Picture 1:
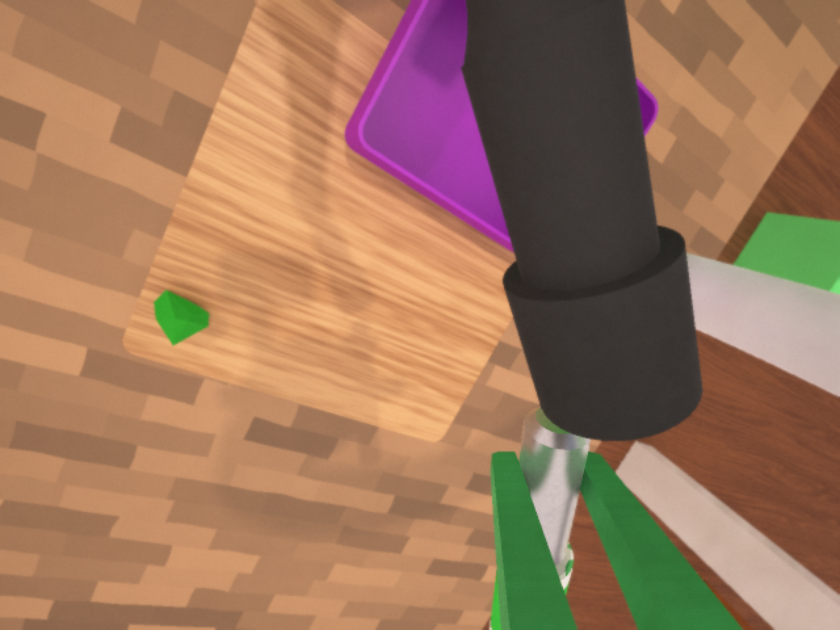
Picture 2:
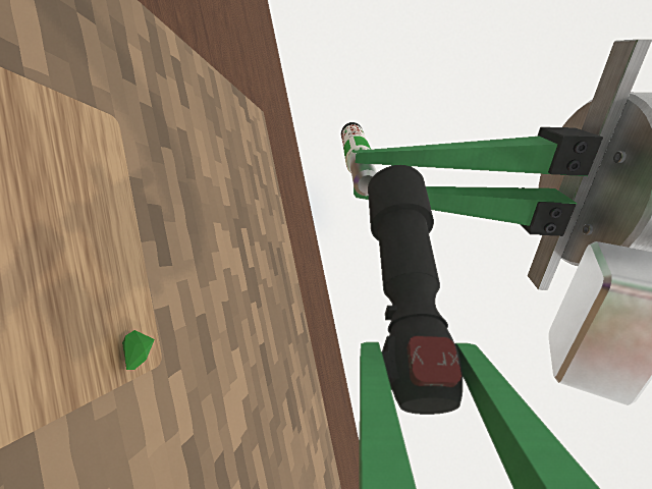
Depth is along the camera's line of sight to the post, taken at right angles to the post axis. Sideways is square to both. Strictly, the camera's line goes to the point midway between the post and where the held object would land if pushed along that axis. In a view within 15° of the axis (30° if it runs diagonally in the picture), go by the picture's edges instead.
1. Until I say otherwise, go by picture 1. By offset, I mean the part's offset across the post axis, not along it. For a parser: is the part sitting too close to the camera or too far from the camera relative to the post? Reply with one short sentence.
It is too close to the camera.

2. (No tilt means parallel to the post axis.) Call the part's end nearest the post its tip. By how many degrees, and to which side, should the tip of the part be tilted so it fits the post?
19° to the left

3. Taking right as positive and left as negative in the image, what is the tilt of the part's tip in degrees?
19°

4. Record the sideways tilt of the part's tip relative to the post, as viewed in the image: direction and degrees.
Right, 19°

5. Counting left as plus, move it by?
8 mm

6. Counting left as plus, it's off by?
-8 mm
